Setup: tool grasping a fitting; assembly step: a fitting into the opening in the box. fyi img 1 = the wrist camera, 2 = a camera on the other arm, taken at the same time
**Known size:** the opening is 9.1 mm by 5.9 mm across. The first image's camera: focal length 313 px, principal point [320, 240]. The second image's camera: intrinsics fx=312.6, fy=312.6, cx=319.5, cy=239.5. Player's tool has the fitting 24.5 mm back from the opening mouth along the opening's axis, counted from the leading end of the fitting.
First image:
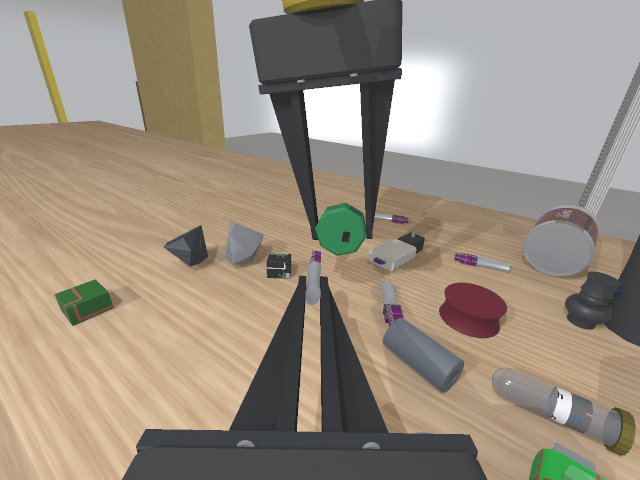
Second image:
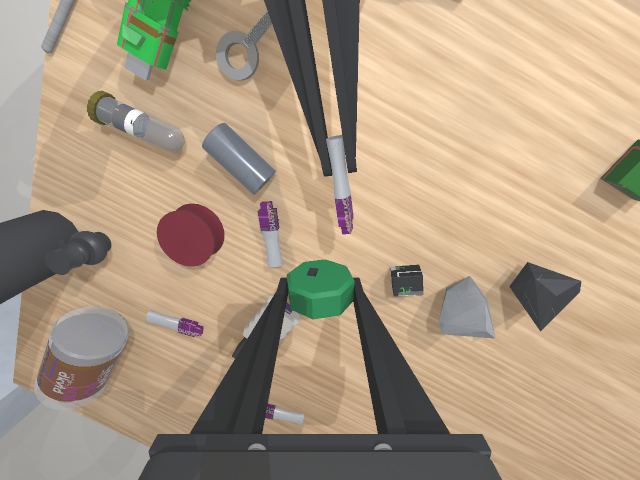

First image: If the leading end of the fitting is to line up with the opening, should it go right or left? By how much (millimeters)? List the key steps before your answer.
Tip at [315, 256], opening at [346, 237]
Gap along the axis ≈ 24.5 mm
Pushed straight in, it lands at [320, 244]
Its miss has a component of 22.9 px left
Scale that way ≈ 1.23 px/mm
Offset = 22.9 / 1.23 = 18.6 mm
Answer: right, 18.6 mm
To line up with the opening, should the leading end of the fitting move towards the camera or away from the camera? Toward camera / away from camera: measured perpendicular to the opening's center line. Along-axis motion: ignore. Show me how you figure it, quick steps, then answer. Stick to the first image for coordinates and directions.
The first image: tip at [315, 256], opening at [346, 237]
The second image: tip at [347, 231], opening at [312, 271]
Let g be the gap along the axis, d the offset away from the first image's camera, and s the offset to the right in the first image
s ≈ -18.7 mm
In the first image it looks 18.5 mm out along the axis: 0.35 g + 0.93 d + 0.1 s = 18.5
In the second image it looks 23.0 mm out along the axis: 0.84 g + 0.5 d + 0.2 s = 23.0
Solving: g = 24.2 mm, d = 12.8 mm
Answer: towards
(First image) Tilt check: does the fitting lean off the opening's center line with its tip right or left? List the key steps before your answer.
Tip at [315, 256]
50 mm back along its center line: [313, 291]
If it were straight, that would be at [301, 289]
The difference has a component of 11.3 px right
At about 1.66 px/mm, that's 11.3 / 1.66 = 6.8 mm
Its rear end leans asin(6.8 / 50) = 8° that way, so its tip points left
Answer: left
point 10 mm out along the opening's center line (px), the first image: [345, 241]
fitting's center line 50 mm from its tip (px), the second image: [336, 145]
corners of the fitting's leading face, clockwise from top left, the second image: [345, 228], [353, 228], [350, 234], [342, 234]
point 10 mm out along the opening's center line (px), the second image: [312, 257]
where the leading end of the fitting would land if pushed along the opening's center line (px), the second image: [347, 266]
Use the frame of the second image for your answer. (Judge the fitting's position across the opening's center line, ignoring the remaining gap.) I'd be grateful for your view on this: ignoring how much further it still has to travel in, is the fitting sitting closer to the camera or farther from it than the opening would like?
farther
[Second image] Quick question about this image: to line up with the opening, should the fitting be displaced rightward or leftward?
It should be displaced leftward.
